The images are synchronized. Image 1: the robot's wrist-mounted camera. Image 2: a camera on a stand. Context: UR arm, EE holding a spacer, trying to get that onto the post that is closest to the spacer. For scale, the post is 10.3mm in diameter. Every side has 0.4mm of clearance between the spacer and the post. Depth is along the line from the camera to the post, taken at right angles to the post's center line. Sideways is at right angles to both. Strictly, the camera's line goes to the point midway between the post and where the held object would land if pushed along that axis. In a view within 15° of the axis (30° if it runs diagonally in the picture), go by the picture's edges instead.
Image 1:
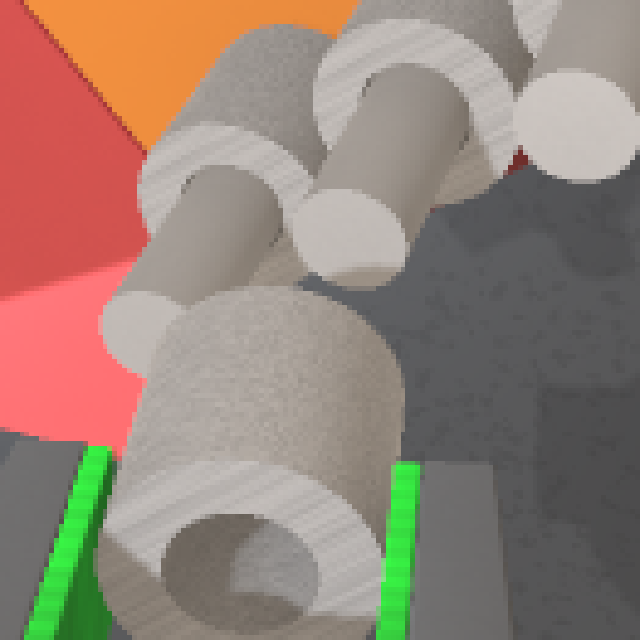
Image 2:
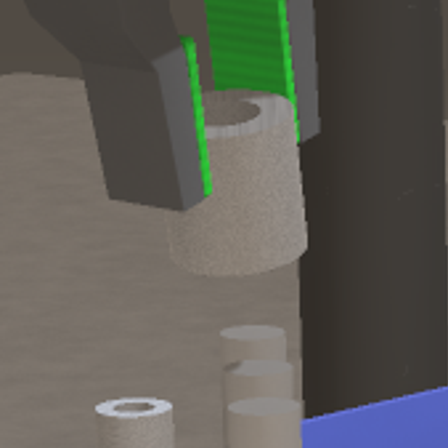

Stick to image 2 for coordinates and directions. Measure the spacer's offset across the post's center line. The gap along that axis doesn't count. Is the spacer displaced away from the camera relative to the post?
Yes

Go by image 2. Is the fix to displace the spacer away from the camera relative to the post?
No

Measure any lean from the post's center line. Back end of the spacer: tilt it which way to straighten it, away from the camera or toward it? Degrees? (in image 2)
Away from the camera, 11.3°

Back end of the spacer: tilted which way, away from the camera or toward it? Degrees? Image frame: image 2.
Toward the camera, 11.3°

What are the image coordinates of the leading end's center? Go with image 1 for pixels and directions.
[276, 390]

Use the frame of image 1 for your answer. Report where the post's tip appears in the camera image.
[348, 239]

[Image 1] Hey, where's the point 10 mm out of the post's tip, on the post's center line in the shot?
[313, 306]

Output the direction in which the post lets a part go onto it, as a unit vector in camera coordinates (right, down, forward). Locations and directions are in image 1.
[0.27, -0.52, 0.81]

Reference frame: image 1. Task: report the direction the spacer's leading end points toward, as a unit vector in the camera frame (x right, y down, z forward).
[0.07, -0.49, 0.87]

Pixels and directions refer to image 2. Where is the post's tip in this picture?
[258, 367]

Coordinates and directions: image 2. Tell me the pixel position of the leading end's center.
[239, 250]

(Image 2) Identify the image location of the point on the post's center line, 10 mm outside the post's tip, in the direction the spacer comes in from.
[256, 302]

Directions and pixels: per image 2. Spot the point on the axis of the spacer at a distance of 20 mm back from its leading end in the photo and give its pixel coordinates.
[224, 125]

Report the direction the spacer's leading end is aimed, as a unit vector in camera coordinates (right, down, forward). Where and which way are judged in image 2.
[0.01, 0.89, 0.45]

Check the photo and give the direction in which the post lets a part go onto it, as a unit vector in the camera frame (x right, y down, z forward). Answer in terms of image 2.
[-0.02, 0.97, 0.26]

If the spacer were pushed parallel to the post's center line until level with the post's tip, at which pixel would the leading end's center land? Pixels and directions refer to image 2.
[243, 363]

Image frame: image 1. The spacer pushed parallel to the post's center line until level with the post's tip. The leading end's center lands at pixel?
[340, 268]

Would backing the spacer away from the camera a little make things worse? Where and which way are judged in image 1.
Yes

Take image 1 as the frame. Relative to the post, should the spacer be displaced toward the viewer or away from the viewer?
Toward the viewer
